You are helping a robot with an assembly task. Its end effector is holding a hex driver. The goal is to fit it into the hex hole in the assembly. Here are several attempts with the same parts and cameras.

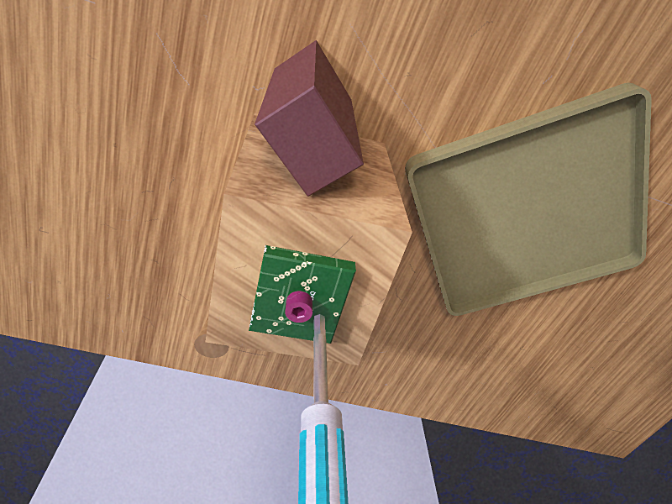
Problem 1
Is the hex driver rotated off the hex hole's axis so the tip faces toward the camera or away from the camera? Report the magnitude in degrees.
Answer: 2° toward
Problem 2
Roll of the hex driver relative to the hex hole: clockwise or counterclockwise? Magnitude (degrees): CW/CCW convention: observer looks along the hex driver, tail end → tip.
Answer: 8° counterclockwise
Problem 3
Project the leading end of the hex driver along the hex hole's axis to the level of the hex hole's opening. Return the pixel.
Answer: [319, 317]
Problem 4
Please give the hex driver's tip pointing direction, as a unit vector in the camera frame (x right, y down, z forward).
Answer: [-0.05, -0.60, 0.80]

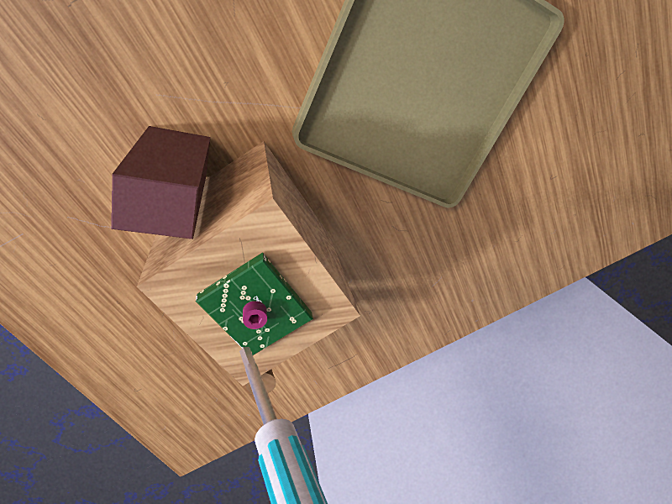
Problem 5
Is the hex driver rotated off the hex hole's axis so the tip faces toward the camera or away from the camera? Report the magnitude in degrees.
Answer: 1° away
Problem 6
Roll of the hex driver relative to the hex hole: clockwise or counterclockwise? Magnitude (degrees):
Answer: 16° clockwise
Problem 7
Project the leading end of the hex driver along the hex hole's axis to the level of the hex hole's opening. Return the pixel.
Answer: [244, 318]
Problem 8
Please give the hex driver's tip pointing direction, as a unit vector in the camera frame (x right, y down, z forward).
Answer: [-0.38, -0.44, 0.82]

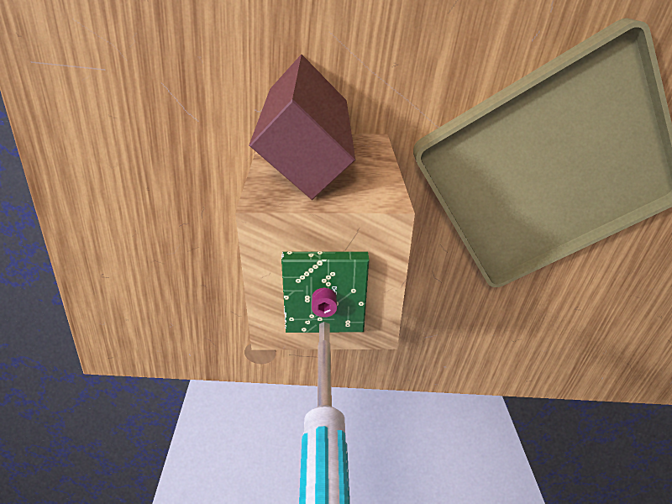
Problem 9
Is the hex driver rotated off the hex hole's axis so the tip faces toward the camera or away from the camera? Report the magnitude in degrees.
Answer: 0°
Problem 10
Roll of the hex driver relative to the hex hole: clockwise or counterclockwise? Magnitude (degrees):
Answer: 0°
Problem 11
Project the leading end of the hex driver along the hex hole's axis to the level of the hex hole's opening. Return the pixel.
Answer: [324, 307]
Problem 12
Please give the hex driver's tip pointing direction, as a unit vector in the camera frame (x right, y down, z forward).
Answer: [-0.02, -0.56, 0.83]

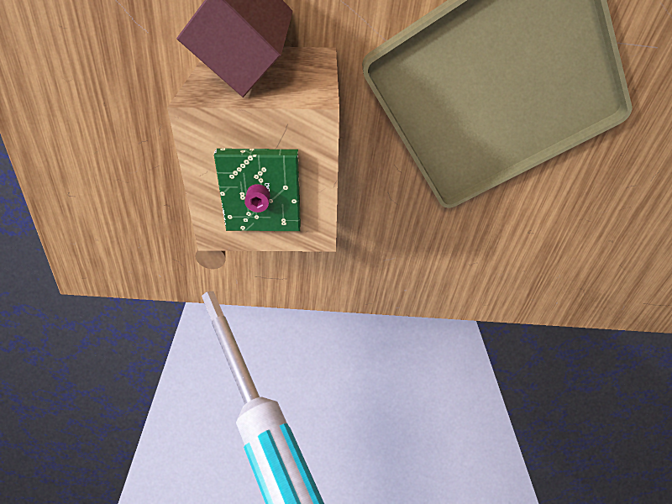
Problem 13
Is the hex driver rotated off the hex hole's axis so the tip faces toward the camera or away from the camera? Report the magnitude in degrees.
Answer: 8° toward
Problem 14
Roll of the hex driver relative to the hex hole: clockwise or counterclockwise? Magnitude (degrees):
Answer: 1° counterclockwise
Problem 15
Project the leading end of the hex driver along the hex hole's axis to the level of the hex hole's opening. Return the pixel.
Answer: [236, 197]
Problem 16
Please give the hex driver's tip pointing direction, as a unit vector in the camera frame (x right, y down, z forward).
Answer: [-0.47, -0.74, 0.48]

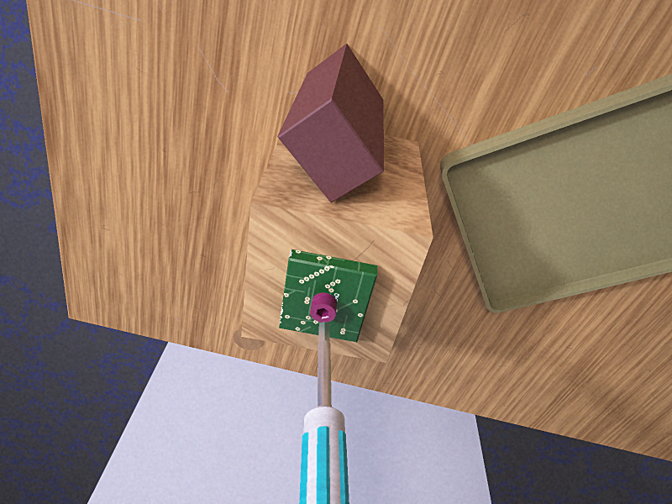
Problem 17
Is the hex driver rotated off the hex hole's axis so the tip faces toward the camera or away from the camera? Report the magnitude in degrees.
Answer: 3° away
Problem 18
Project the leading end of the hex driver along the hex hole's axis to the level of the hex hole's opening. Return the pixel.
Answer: [325, 314]
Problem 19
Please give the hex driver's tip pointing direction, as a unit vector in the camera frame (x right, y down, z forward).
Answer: [-0.02, -0.56, 0.83]

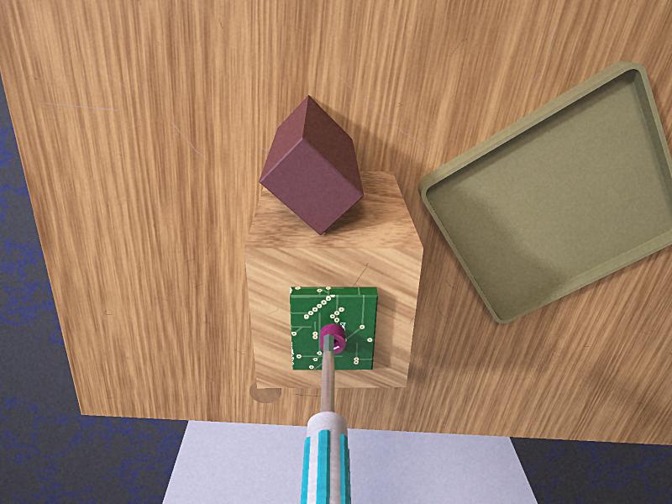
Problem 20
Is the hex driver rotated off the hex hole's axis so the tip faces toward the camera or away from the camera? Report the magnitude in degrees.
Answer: 0°
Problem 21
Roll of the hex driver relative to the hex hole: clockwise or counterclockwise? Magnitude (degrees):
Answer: 0°
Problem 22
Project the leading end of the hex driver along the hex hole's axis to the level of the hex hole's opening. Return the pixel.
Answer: [328, 337]
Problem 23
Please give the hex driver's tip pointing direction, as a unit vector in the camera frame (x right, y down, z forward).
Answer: [0.00, -0.49, 0.87]

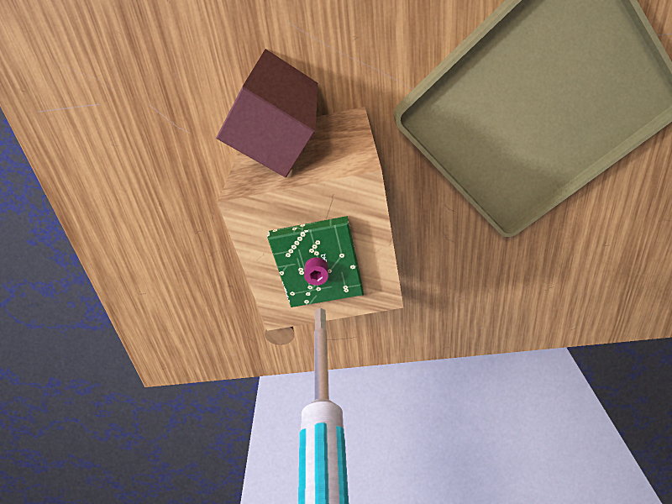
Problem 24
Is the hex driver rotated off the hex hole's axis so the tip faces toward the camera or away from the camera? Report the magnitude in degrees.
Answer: 6° toward
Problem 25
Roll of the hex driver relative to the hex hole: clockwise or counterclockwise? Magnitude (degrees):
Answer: 15° clockwise
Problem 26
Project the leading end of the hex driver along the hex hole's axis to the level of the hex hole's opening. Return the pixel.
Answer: [320, 270]
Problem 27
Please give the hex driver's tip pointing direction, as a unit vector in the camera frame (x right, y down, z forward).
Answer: [-0.04, -0.63, 0.77]

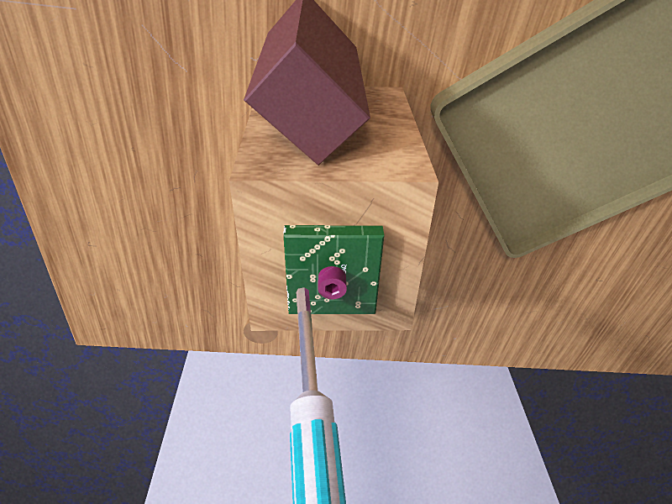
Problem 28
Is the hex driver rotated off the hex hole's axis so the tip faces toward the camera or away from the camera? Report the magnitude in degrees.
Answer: 9° toward
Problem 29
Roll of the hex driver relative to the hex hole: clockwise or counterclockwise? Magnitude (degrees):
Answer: 18° clockwise
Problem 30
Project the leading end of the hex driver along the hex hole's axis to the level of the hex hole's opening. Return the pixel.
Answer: [302, 289]
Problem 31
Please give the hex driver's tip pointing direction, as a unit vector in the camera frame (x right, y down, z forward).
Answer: [-0.11, -0.74, 0.66]
